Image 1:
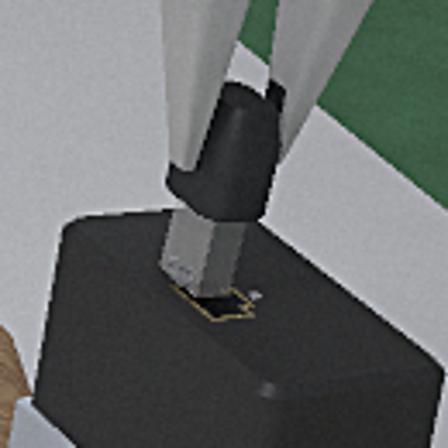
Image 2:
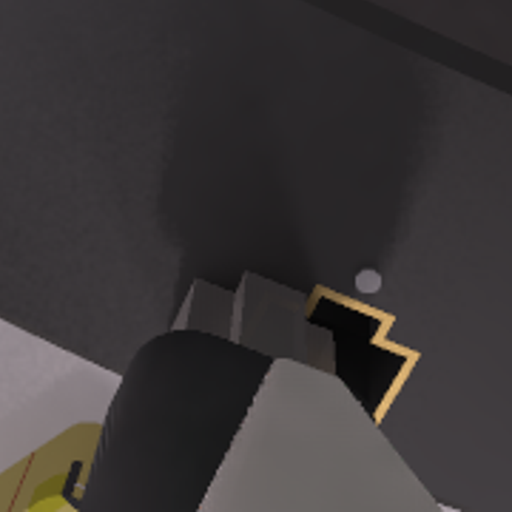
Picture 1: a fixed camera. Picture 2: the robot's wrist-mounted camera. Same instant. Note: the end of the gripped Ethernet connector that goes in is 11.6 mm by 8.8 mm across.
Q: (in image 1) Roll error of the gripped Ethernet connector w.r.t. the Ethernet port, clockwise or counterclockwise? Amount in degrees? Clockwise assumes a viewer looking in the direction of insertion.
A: 2° counterclockwise

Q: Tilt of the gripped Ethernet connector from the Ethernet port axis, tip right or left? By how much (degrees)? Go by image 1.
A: 3° left

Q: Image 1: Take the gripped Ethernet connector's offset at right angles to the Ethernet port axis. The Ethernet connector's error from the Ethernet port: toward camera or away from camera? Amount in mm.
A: Away from camera, 5 mm.

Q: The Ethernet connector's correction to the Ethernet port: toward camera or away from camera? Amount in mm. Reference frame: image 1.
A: Toward camera, 5 mm.

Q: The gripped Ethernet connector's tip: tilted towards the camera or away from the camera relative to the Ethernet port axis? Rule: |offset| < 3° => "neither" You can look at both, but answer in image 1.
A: neither

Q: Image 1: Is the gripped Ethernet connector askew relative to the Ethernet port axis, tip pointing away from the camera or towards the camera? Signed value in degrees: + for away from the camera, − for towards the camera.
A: -1
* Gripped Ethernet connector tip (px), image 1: (193, 283)
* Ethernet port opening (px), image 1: (212, 301)
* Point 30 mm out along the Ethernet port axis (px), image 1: (243, 136)
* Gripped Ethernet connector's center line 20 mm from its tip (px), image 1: (220, 175)
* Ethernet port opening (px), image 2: (321, 363)
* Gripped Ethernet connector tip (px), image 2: (248, 337)
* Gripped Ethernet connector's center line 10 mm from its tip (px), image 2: (243, 396)
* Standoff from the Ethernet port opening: 0.000 m
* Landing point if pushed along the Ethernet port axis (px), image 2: (248, 334)
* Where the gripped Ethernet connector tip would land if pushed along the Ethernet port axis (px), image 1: (192, 285)

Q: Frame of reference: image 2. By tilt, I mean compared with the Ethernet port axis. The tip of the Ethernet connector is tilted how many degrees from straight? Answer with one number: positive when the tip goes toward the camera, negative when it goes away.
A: -3°

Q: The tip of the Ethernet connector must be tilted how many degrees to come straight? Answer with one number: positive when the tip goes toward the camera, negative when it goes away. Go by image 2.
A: +3°
